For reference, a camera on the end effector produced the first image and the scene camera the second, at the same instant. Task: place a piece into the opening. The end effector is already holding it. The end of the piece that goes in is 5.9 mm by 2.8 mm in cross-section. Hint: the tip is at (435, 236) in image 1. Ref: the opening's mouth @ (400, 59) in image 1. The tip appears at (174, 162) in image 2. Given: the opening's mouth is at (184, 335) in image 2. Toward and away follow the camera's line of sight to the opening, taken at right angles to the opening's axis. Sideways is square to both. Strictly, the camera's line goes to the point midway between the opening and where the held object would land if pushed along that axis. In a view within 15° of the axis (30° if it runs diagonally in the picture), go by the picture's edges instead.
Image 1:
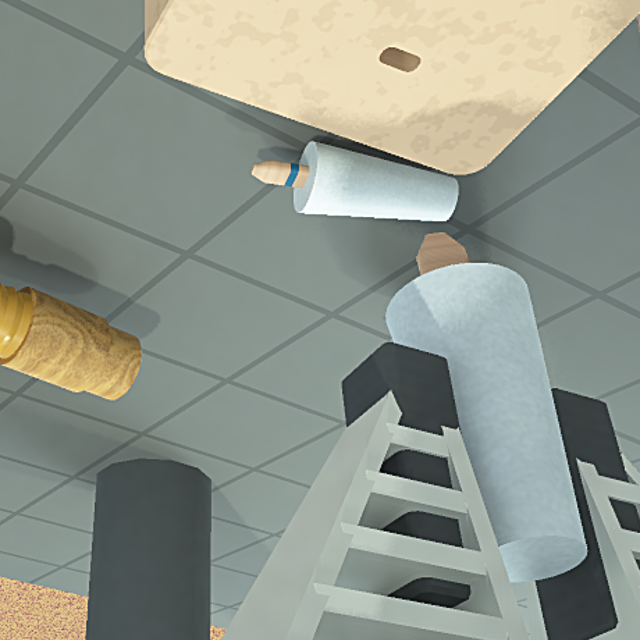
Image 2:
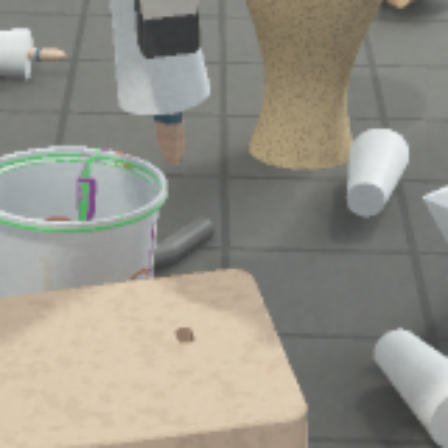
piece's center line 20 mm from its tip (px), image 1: (472, 359)
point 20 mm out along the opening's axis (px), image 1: (419, 158)
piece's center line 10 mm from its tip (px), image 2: (166, 108)
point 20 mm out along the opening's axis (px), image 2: (179, 236)
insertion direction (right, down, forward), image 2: [0.09, 0.80, 0.59]
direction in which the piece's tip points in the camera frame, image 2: [0.18, 0.79, 0.59]
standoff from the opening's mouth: 33.9 mm
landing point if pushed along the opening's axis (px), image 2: (184, 335)
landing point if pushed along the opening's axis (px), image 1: (400, 59)

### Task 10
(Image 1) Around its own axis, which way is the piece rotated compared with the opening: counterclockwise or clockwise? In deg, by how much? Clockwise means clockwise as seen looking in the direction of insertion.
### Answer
counterclockwise, 32°

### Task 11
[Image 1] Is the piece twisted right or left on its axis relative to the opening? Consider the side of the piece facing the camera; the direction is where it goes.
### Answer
left

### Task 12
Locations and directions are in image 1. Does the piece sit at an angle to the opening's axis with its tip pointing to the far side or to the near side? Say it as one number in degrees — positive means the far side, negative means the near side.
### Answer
4

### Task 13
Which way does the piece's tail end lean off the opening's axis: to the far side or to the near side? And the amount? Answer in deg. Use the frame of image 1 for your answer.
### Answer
near side, 4°

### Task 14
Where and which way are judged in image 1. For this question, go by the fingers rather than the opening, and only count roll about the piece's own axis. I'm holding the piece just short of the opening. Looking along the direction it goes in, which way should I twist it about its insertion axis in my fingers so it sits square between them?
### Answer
Clockwise

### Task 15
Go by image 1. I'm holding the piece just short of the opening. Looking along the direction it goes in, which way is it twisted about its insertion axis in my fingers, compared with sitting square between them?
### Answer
Counterclockwise

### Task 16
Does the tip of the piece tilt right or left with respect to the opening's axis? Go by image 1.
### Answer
left

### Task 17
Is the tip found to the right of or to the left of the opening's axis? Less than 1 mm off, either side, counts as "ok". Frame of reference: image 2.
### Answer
ok

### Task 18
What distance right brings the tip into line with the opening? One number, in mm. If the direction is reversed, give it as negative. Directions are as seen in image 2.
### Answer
0.0
